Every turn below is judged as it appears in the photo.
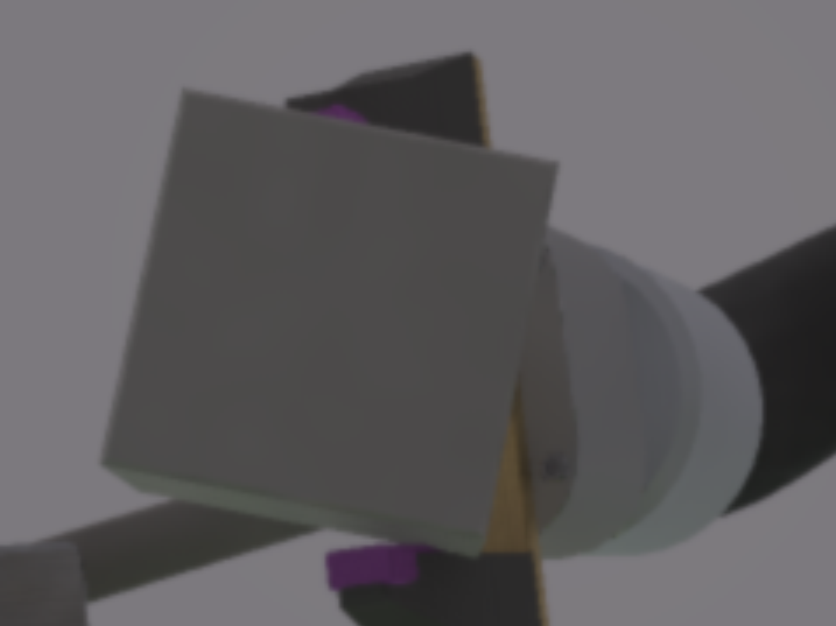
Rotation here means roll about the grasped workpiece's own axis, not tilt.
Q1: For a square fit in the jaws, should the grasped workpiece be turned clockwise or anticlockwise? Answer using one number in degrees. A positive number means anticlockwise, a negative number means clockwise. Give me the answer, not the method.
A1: 18
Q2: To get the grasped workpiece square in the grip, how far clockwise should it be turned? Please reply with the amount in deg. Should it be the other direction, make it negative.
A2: -18
